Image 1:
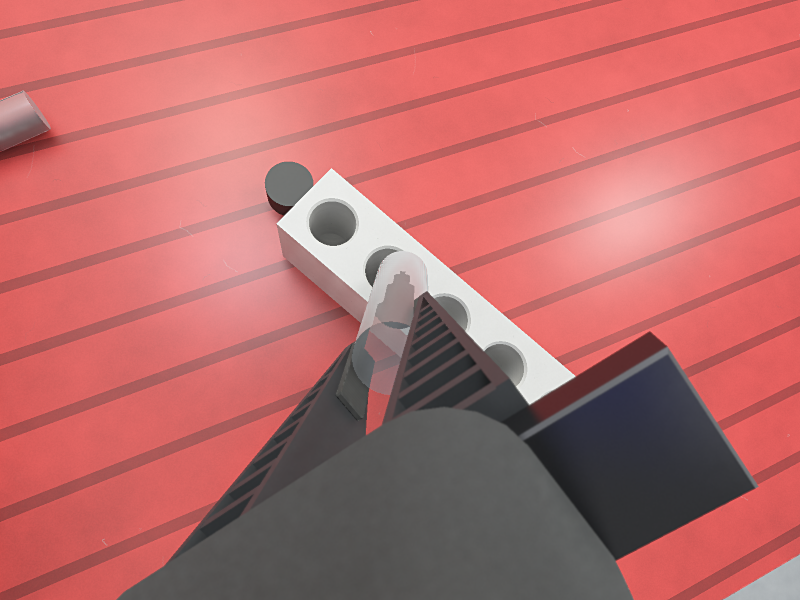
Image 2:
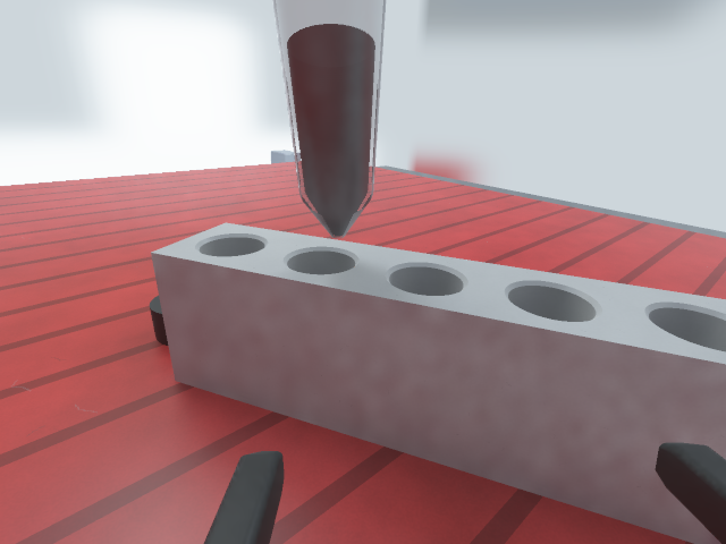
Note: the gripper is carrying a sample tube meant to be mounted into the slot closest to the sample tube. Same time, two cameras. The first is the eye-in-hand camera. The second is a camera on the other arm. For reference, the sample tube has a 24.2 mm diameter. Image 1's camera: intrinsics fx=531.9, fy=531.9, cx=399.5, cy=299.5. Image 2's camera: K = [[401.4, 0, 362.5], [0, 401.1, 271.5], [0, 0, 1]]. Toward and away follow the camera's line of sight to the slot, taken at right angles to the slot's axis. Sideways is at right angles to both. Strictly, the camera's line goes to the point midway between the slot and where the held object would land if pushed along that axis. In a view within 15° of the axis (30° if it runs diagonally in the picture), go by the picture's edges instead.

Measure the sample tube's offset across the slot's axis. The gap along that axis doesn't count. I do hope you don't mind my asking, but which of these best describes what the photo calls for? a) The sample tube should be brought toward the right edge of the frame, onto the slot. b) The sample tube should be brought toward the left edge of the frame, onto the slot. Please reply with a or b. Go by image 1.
b
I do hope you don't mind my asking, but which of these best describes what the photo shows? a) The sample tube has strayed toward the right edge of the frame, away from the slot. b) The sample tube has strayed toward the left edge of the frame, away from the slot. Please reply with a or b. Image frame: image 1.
a
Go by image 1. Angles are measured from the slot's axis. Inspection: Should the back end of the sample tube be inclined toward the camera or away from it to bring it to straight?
The back end should be inclined 31° away from the camera.
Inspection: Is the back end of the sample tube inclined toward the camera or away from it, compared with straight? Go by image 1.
The back end is inclined 31° toward the camera.
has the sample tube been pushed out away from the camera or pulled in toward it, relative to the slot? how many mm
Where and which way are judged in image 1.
pushed out away from the camera, 3.7 mm
